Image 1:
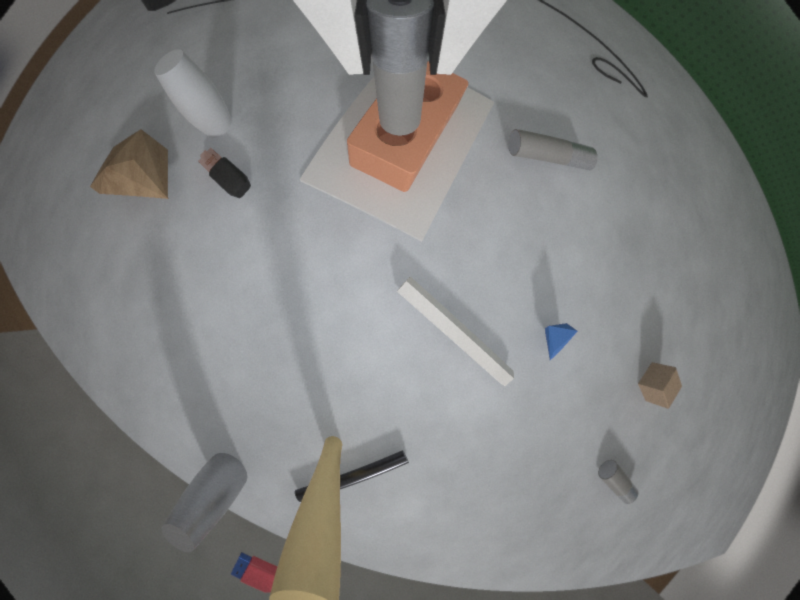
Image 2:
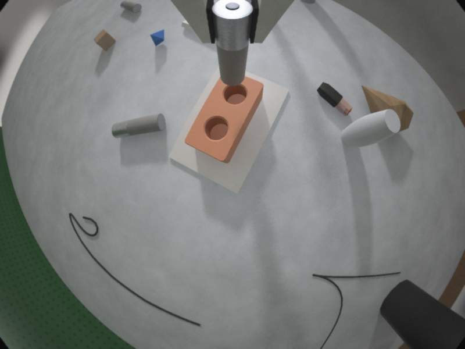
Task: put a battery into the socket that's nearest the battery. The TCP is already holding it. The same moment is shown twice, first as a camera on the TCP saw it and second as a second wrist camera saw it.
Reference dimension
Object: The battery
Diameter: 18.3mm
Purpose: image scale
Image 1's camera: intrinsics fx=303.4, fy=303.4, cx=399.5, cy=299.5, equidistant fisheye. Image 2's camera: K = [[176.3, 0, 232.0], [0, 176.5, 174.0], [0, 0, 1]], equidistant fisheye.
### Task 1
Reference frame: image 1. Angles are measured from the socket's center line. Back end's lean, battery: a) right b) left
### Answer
b
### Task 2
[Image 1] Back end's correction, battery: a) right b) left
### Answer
a
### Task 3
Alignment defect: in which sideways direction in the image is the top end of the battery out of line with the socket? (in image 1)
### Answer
Left
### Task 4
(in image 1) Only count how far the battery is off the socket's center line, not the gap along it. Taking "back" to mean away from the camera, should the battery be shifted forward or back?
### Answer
back
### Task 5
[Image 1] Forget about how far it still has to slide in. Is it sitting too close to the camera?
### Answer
Yes
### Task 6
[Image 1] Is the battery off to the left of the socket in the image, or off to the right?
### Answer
It's off to the right.
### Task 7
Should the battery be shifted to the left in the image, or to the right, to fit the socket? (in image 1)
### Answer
It should be shifted to the left.
